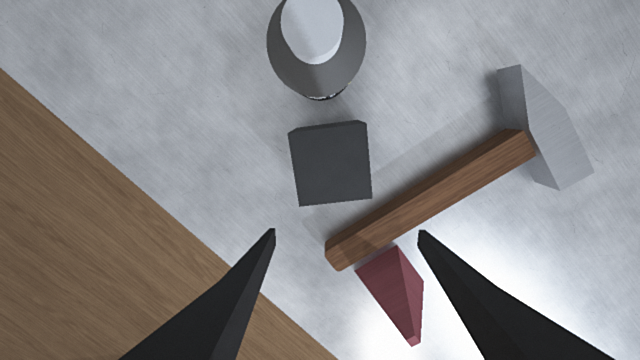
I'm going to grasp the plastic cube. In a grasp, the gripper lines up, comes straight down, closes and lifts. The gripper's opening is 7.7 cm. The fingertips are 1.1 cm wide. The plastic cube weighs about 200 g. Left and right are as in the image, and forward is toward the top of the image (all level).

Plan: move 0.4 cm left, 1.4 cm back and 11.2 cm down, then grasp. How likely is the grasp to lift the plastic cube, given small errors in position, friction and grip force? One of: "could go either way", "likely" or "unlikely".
unlikely

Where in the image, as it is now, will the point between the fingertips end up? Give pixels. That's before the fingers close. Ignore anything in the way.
[334, 194]

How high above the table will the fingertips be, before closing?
1.9 cm
